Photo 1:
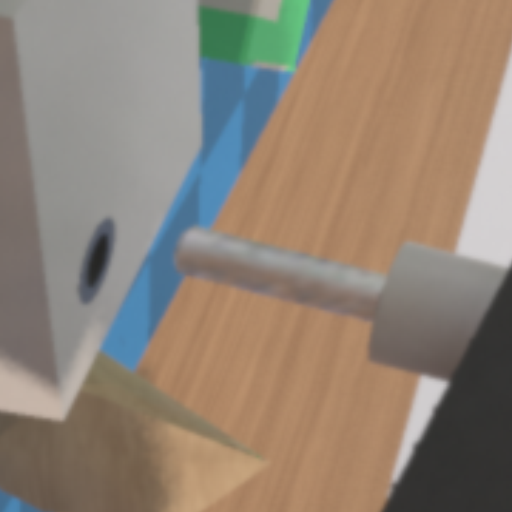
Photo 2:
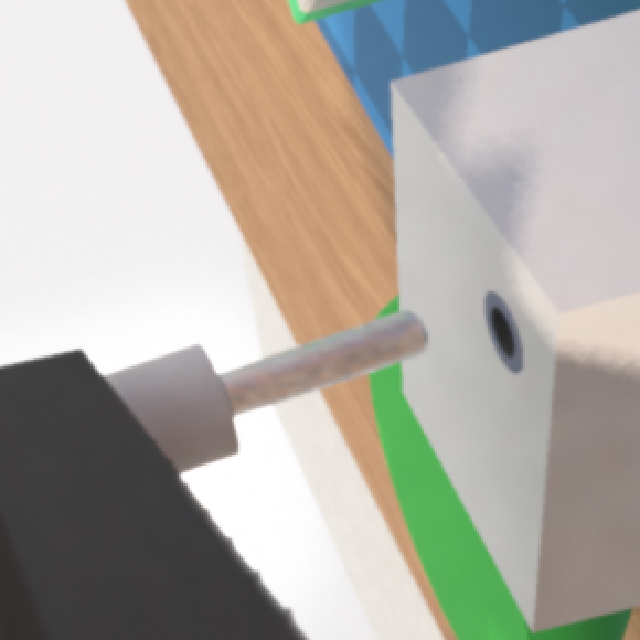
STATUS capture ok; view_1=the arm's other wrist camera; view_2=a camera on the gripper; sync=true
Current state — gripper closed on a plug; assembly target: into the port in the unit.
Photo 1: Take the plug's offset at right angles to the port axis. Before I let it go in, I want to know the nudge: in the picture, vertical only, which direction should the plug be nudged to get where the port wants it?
Down
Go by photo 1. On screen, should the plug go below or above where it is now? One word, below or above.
below
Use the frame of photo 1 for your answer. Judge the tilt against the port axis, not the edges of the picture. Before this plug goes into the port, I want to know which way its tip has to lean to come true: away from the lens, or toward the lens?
Toward the lens
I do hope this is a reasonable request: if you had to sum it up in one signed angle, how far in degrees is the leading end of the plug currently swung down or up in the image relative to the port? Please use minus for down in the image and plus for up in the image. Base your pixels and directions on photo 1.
+4.4°
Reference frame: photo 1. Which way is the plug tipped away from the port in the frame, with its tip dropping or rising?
rising
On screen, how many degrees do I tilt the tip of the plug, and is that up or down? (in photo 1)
4.4°, down
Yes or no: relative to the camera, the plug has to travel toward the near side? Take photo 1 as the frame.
Yes
